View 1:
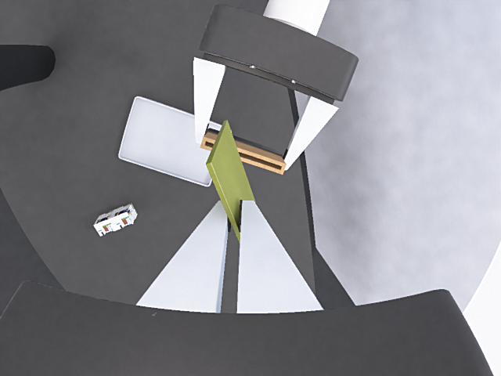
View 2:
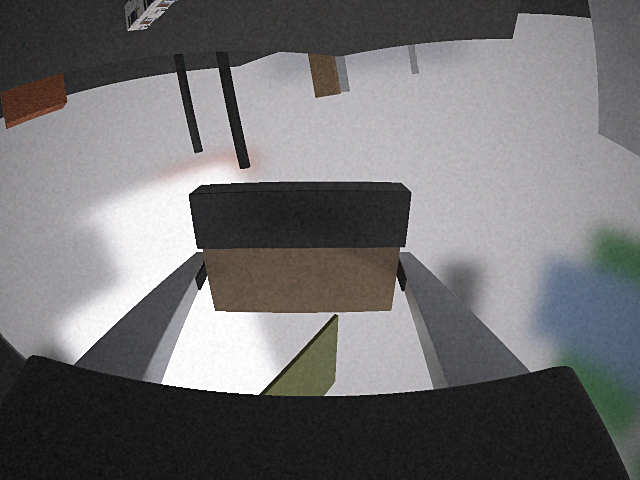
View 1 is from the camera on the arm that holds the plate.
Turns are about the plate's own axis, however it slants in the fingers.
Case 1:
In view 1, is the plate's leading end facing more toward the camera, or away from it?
Away

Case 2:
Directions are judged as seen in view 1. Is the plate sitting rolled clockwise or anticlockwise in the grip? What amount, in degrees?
16.8 degrees anticlockwise

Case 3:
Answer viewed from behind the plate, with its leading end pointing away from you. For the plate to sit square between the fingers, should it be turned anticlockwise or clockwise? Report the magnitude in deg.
16.8 degrees clockwise

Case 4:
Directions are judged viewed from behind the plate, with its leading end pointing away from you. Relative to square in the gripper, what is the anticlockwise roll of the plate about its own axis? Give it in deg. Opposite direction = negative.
16.8

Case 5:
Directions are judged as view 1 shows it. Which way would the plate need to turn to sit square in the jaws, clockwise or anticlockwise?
Clockwise

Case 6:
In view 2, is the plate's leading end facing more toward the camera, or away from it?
Toward
